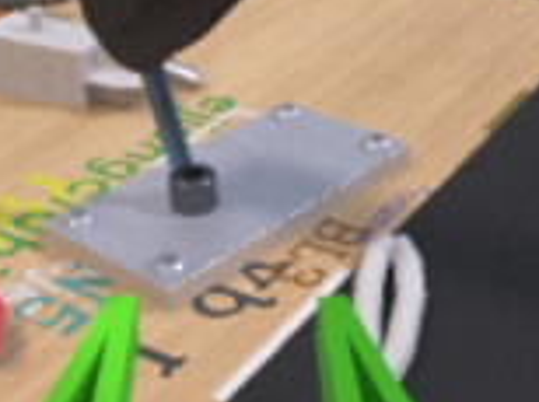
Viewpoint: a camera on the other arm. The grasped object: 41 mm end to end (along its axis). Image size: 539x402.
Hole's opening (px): (192, 173)
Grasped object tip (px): (181, 163)
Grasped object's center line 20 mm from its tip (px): (154, 79)
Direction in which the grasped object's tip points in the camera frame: [0.26, 0.84, 0.48]
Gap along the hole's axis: 1.8 mm
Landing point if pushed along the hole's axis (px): (182, 171)
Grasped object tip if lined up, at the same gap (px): (191, 166)
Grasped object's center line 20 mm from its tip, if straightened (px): (175, 77)
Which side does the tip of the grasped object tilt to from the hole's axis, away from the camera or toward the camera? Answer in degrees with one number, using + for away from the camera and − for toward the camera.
-2
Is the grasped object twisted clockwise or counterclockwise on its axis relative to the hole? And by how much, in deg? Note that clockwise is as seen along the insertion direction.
Can't tell exactly from this view: somewhere between 27° clockwise and 35° counterclockwise. A closer look or another angle would help.
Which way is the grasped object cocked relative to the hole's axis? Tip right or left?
Right
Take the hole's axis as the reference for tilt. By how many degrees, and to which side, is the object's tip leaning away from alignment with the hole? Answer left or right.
12 degrees, right
